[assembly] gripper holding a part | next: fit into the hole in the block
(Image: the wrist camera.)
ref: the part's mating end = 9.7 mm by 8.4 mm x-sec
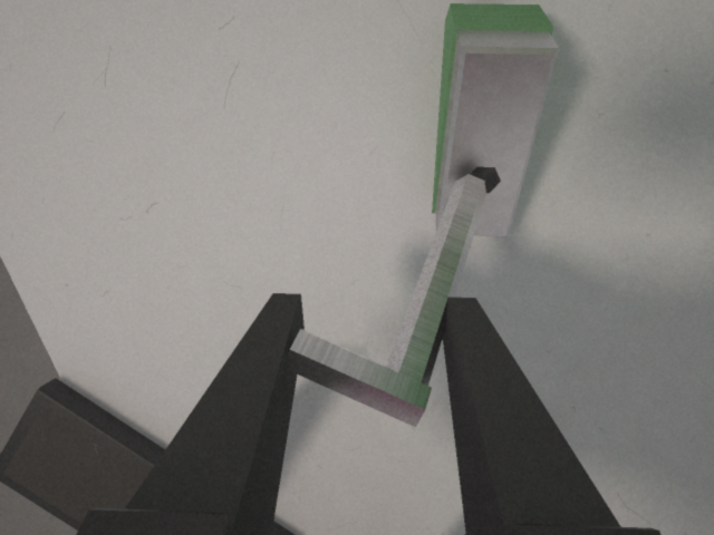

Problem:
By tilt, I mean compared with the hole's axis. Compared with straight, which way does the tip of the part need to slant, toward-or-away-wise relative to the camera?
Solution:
Away from the camera

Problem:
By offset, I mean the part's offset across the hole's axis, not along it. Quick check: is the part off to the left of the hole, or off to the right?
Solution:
It's off to the left.

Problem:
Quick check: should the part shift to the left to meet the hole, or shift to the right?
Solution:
It should shift to the right.

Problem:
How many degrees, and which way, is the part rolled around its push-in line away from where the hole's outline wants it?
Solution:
14° clockwise.

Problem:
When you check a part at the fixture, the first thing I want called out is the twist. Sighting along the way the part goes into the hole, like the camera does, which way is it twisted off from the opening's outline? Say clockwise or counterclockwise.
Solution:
clockwise

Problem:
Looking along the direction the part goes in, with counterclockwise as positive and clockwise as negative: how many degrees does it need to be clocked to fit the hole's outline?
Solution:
14°

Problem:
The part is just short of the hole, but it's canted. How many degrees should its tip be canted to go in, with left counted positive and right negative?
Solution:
+17°

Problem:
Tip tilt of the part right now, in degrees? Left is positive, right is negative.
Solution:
-17°

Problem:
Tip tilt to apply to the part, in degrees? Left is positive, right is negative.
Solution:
+17°

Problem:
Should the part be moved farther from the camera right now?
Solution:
Yes

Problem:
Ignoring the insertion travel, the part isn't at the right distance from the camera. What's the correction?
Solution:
Move it farther from the camera.
